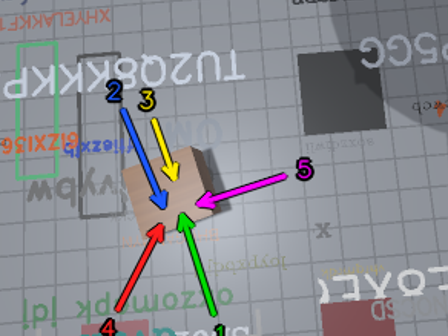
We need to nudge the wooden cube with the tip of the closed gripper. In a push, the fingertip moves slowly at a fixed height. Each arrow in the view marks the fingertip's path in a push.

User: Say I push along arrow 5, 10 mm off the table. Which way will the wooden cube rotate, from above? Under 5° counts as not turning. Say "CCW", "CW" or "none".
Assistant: CW

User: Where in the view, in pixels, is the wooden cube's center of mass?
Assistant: (174, 192)

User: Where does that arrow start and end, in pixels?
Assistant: From (284, 176) to (199, 203)
